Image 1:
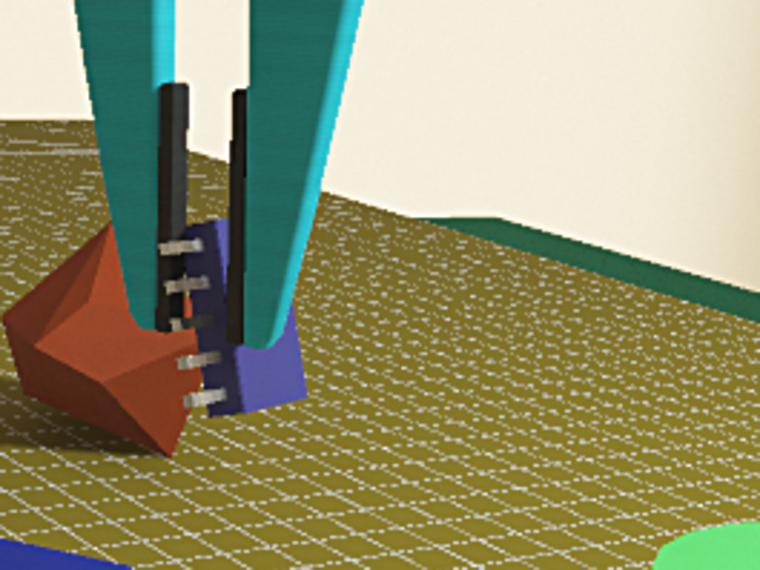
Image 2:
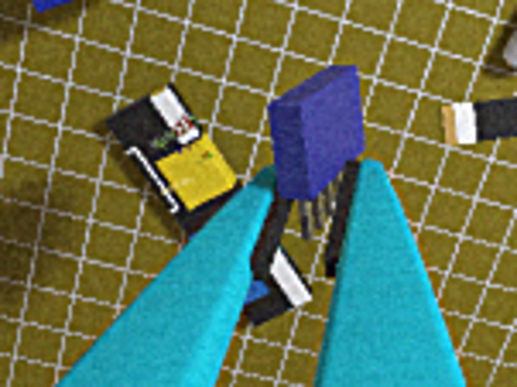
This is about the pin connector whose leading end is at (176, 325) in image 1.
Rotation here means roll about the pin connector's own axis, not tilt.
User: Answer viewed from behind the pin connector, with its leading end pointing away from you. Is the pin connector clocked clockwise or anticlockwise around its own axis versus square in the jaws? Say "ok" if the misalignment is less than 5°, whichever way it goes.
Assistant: clockwise

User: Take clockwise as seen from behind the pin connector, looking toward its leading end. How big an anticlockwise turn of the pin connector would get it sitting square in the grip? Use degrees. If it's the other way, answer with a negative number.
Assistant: 16

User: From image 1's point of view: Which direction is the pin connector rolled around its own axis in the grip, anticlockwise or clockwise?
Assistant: anticlockwise

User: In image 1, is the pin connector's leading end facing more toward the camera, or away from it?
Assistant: toward

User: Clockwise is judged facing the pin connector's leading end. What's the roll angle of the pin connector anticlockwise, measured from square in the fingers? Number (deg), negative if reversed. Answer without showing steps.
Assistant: 16
